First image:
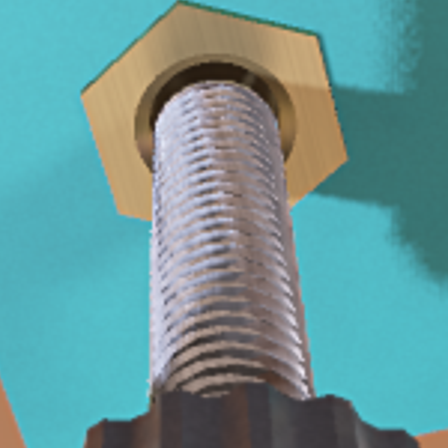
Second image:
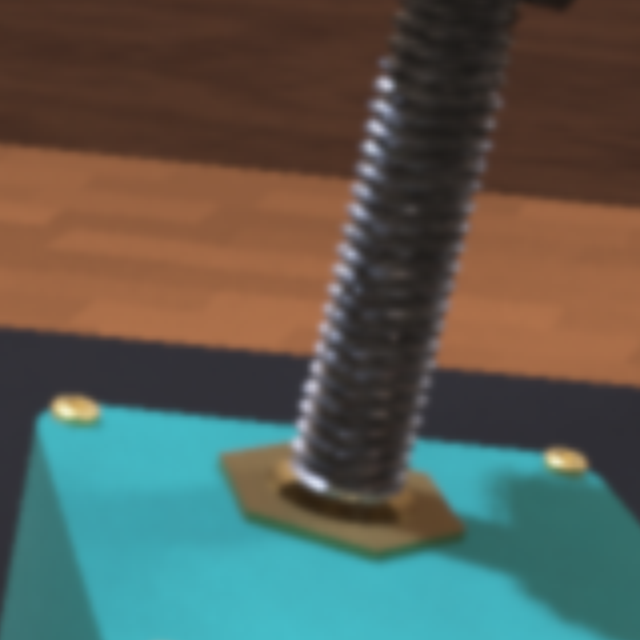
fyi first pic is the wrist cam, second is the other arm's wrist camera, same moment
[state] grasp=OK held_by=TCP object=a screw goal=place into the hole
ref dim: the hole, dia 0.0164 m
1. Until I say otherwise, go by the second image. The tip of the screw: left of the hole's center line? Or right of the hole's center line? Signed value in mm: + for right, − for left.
0

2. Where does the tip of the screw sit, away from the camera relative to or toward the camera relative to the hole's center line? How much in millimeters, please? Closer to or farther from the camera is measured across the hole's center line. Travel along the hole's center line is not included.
0 mm
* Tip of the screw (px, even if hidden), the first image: (216, 135)
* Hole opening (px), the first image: (215, 127)
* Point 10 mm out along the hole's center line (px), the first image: (217, 165)
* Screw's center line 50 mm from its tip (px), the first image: (229, 363)
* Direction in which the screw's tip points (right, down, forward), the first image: [0.02, -0.43, 0.90]
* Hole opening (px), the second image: (342, 491)
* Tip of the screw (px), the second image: (345, 478)
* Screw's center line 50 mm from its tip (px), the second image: (434, 112)
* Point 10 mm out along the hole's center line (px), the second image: (358, 422)
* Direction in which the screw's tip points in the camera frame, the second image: [-0.24, 0.91, 0.34]
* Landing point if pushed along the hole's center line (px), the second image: (342, 491)
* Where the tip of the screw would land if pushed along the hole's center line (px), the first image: (215, 128)
